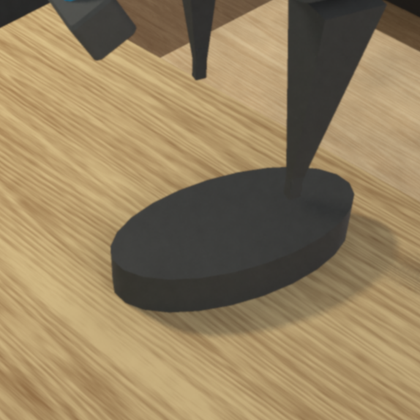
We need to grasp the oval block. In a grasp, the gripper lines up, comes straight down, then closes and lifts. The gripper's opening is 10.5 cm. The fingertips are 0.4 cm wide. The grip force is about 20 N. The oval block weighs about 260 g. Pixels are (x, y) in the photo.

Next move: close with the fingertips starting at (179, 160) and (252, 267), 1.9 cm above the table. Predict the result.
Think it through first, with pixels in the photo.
Way in: a finger hits the oval block at (250, 257).
Answer: A finger hits the oval block on the way in.
